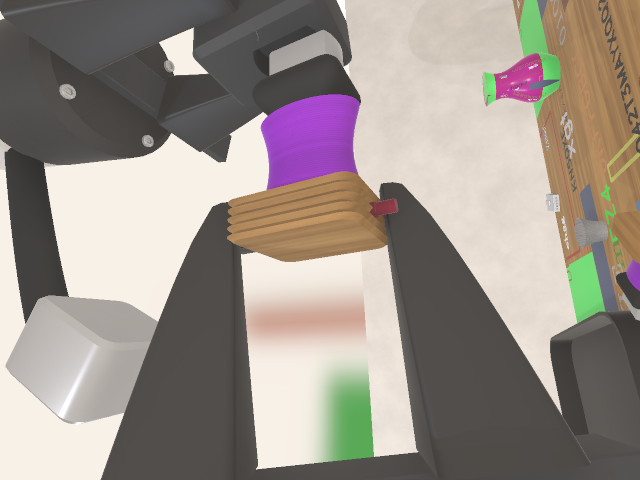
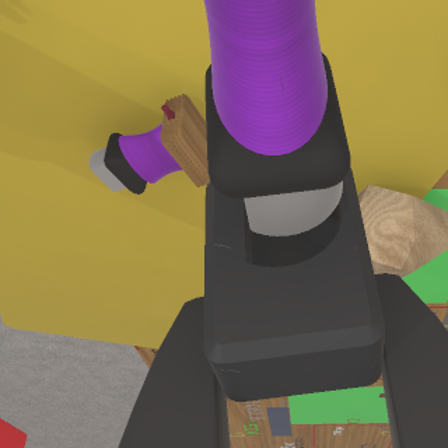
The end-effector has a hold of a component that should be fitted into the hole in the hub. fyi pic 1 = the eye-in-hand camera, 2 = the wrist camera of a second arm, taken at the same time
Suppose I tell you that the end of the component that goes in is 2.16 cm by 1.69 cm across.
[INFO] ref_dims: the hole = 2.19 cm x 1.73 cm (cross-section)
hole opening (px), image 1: [289, 54]
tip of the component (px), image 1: [306, 55]
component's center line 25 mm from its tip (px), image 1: [308, 128]
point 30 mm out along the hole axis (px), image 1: [295, 138]
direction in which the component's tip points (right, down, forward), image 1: [-0.04, -0.96, 0.29]
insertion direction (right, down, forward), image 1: [-0.09, -0.93, 0.34]
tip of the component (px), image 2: [282, 191]
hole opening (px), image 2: [279, 218]
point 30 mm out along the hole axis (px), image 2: [248, 50]
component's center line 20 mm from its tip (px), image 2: [270, 91]
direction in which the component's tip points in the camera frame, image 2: [0.04, 0.48, 0.88]
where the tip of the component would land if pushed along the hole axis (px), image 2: [283, 198]
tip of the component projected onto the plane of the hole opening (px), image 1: [305, 50]
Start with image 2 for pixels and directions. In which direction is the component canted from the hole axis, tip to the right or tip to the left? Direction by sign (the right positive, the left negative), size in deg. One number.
-1.9
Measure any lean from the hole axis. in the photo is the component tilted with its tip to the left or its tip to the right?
left
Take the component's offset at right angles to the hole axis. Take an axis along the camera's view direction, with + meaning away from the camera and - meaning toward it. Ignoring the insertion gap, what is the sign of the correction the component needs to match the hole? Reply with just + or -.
-
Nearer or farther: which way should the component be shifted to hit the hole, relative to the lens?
Nearer
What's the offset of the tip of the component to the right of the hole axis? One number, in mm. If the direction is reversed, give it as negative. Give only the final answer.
1.3
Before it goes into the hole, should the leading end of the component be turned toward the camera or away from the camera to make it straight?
toward
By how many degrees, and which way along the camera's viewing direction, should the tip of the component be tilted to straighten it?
4.0° toward the camera
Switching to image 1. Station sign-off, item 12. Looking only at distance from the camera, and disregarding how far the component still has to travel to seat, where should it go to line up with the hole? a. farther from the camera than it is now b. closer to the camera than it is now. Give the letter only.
a
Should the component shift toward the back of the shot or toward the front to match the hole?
Toward the back
